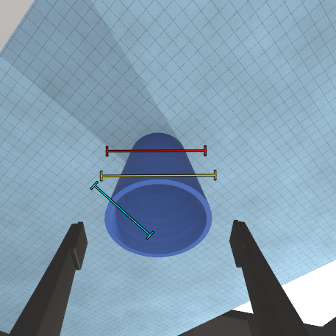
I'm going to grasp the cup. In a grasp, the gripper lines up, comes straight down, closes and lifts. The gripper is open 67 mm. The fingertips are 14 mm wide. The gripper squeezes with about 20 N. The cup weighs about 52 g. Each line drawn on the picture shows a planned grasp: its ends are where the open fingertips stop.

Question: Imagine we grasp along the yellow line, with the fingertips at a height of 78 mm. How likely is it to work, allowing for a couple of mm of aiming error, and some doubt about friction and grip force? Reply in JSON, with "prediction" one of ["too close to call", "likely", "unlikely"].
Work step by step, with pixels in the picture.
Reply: Open fingertips: (101, 175) and (215, 175)
Way in: clear.
The fingers overlap it by 3 mm from their tips.
They only catch its edge, so the first finger pushes it aside.
Answer: {"prediction": "unlikely"}
